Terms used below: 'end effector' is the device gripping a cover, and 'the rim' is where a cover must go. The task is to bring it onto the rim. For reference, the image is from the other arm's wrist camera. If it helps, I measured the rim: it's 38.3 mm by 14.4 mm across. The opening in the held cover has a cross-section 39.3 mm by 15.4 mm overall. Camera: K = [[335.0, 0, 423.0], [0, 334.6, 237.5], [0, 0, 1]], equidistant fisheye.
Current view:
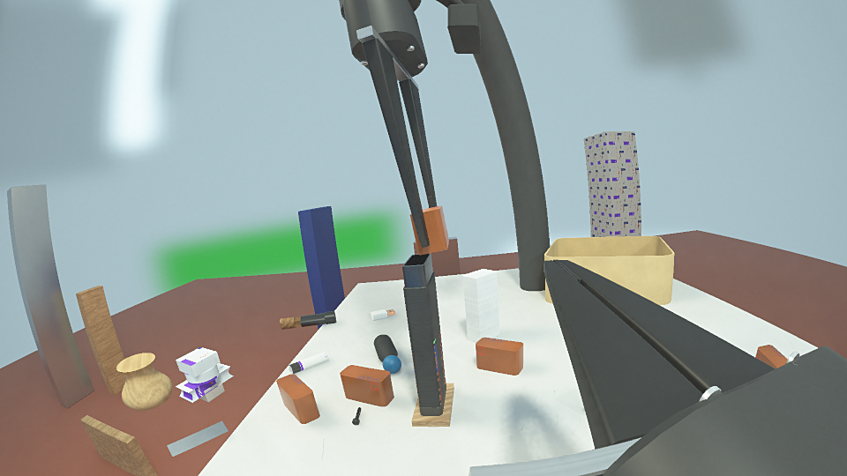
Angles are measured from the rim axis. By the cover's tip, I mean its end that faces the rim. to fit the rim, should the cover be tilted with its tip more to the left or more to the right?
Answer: left

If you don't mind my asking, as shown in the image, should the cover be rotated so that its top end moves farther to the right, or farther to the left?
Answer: Its top end should move 6° farther to the right.

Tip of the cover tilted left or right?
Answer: Right

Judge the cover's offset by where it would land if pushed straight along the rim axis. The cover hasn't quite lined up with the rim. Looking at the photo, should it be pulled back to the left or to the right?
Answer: It should be pulled back to the left.

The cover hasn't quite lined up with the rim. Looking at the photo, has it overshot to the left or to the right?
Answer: It has overshot to the right.
